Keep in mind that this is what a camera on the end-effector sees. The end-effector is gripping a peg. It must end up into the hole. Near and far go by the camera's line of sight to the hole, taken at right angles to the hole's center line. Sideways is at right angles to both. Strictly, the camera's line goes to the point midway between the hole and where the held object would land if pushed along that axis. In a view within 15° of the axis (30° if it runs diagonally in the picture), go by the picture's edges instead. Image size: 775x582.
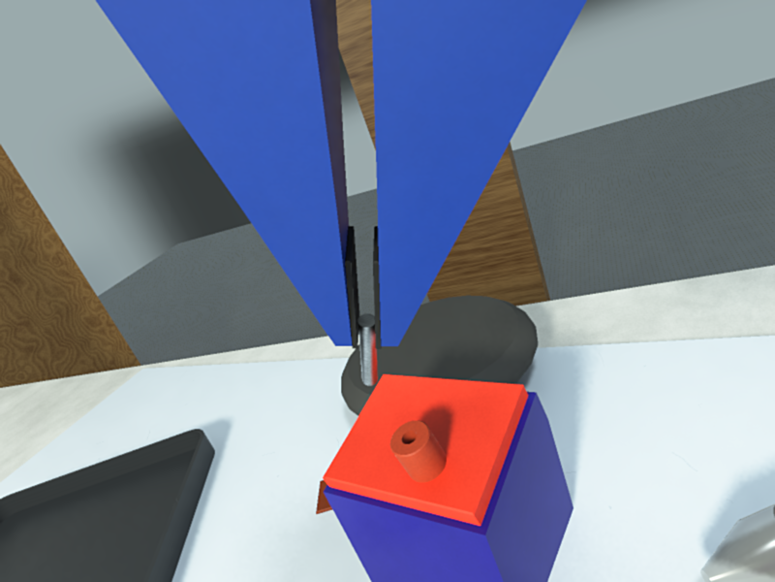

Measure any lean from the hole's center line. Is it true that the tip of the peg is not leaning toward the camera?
Yes
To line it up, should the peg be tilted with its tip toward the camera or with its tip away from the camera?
Tilt it 24° with its tip toward the camera.
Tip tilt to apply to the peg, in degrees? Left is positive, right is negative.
-16°
